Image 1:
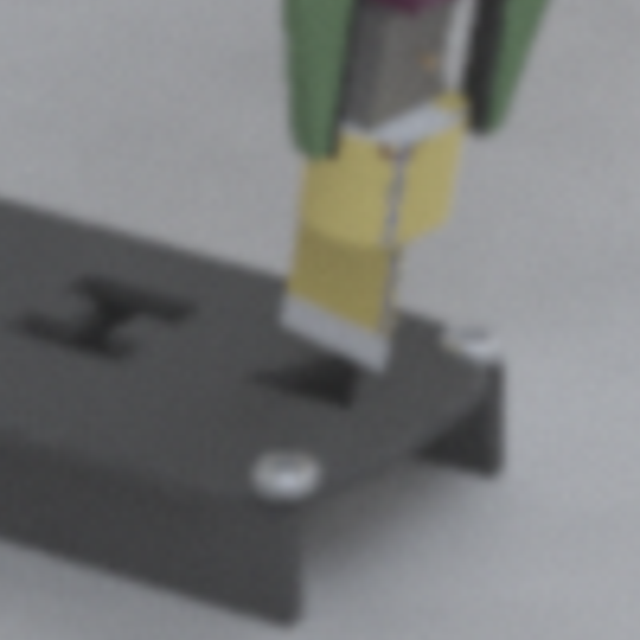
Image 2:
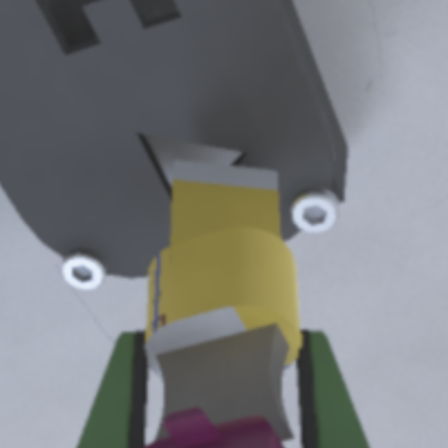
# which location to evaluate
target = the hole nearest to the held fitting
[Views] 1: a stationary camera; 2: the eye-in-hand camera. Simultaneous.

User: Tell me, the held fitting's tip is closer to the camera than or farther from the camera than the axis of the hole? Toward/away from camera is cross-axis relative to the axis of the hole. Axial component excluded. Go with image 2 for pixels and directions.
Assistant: closer
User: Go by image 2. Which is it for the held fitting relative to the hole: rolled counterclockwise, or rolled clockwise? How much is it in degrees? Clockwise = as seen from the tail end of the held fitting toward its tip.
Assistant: 1° clockwise
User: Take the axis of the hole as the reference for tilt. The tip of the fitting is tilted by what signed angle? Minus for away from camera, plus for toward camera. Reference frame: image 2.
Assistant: +5°
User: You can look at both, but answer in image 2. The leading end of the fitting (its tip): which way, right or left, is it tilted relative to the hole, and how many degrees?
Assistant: Left, 9°
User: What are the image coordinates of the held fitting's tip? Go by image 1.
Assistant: (352, 337)
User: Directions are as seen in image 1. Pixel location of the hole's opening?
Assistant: (317, 379)
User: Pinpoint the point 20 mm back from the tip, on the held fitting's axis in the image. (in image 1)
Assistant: (378, 179)
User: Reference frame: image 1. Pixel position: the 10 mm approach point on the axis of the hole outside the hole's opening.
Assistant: (314, 298)
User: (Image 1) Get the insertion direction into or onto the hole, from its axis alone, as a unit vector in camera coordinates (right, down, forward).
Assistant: [-0.03, 0.85, 0.52]
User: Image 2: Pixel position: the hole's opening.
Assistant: (188, 170)
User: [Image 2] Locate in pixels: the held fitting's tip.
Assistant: (221, 186)
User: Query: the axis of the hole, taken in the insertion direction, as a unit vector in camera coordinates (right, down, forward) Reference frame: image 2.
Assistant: [0.11, -0.70, 0.71]
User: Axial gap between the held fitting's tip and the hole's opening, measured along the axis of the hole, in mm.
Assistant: 3.6 mm
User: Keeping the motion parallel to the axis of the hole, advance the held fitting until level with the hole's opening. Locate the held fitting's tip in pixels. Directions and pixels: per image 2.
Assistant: (224, 171)
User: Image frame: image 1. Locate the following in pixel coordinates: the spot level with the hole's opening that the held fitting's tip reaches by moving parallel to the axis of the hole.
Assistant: (353, 366)
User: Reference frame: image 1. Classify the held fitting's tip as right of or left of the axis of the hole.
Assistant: right
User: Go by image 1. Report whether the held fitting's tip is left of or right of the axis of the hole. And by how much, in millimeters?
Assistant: 4.1 mm right
